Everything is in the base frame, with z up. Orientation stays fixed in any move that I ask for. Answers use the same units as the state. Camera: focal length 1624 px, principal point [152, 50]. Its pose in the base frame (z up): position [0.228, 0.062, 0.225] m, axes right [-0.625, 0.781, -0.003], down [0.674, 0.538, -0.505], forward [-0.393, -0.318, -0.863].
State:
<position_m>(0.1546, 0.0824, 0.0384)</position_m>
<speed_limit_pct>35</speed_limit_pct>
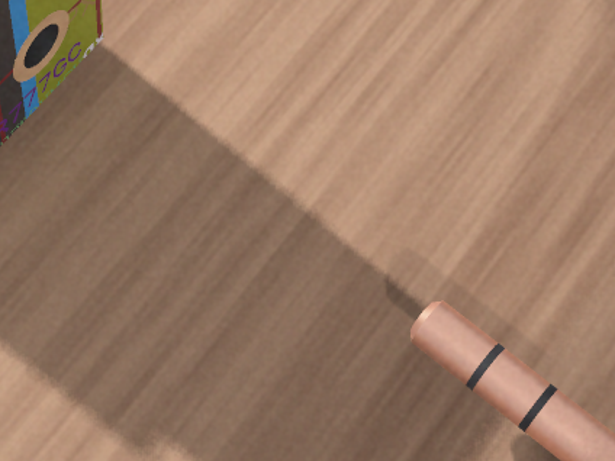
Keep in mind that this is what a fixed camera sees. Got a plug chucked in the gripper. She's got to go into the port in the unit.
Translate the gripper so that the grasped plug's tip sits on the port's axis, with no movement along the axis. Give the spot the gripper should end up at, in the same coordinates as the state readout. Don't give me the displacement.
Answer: (0.1563, 0.0824, 0.0430)
